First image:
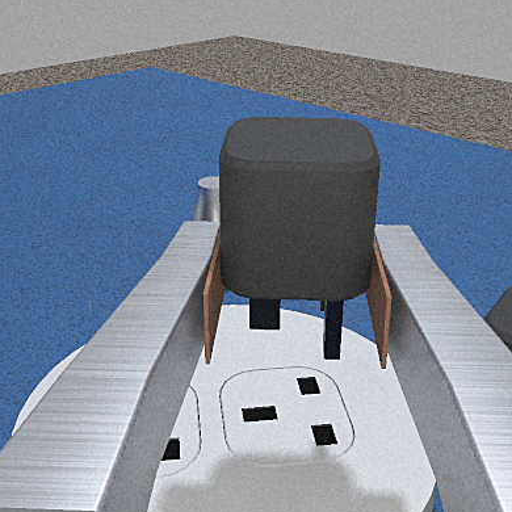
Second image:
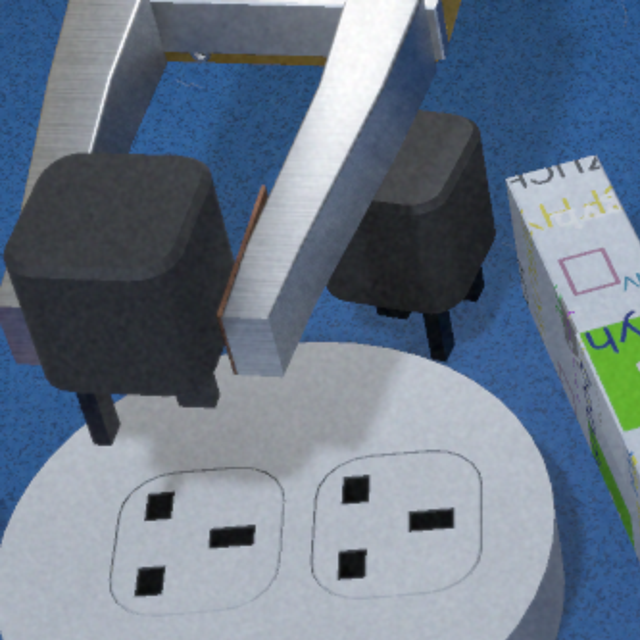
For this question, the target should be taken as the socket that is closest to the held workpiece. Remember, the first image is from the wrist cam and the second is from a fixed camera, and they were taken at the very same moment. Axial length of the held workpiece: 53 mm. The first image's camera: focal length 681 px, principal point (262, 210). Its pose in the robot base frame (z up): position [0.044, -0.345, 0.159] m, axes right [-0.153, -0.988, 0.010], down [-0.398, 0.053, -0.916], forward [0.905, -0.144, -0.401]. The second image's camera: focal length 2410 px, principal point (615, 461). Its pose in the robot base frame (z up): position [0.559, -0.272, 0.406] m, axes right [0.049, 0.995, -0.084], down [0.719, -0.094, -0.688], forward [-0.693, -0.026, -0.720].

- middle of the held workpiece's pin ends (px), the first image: (293, 327)
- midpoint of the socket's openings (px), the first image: (284, 411)
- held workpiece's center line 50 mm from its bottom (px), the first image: (298, 148)
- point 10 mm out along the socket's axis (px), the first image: (285, 384)
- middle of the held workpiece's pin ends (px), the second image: (165, 400)
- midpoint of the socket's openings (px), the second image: (197, 539)
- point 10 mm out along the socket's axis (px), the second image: (188, 508)
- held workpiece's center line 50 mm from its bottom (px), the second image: (110, 219)
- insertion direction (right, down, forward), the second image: [0.08, 0.69, 0.72]
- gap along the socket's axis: 35 mm
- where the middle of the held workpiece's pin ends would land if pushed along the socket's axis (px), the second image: (200, 512)
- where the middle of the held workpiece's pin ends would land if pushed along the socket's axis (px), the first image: (289, 430)

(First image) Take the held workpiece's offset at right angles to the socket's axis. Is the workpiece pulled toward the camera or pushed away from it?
pulled

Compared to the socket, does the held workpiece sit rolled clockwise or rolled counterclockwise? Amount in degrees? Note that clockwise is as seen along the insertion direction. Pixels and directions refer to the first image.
clockwise, 10.5°

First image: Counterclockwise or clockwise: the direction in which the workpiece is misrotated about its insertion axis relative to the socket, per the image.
clockwise

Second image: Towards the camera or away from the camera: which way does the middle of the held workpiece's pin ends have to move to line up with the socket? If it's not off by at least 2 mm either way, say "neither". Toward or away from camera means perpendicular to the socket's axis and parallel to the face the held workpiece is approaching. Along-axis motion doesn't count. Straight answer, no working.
towards
